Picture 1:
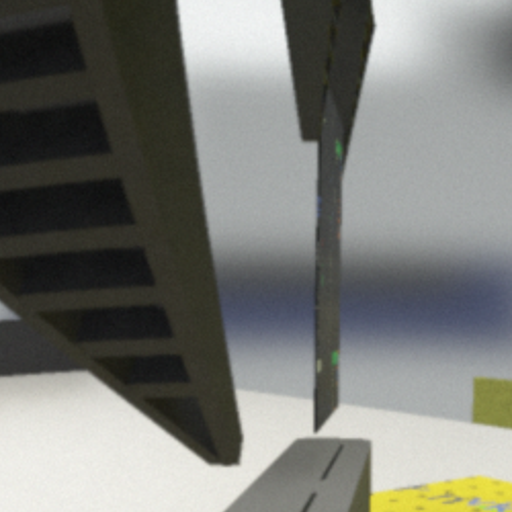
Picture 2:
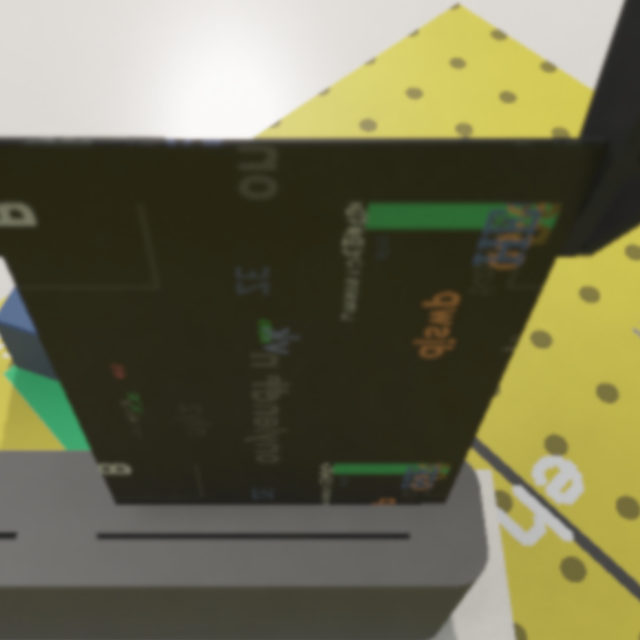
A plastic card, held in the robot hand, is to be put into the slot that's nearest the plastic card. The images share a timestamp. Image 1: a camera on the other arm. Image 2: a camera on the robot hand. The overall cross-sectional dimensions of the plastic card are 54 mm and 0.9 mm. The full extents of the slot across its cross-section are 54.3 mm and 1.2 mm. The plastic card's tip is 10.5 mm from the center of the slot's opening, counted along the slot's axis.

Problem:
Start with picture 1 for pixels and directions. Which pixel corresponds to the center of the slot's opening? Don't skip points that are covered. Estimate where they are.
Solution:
[333, 459]
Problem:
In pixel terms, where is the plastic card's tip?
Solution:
[327, 418]
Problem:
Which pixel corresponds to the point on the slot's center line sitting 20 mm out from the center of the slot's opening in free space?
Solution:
[334, 385]
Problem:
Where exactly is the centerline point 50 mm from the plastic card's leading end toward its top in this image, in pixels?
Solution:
[330, 233]
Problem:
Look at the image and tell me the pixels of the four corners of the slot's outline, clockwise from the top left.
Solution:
[340, 444], [344, 444], [325, 479], [320, 479]
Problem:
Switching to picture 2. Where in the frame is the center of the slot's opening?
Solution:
[253, 535]
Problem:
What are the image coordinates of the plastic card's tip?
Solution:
[280, 502]
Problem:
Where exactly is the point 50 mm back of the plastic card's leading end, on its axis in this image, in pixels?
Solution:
[280, 354]
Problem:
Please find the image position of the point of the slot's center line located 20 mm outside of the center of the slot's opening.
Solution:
[251, 495]
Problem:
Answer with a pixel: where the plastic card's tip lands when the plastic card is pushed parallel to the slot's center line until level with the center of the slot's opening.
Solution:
[280, 523]
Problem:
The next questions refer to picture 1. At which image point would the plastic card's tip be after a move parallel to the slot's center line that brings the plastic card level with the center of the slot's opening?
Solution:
[327, 456]
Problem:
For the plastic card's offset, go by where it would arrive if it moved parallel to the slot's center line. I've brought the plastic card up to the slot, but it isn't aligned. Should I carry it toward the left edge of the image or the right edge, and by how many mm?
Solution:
The right edge, 1.7 mm
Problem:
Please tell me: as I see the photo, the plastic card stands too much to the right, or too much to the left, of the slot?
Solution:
Too much to the left
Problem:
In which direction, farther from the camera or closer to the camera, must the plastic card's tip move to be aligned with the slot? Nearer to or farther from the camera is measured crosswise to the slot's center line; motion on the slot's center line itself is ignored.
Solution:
Closer
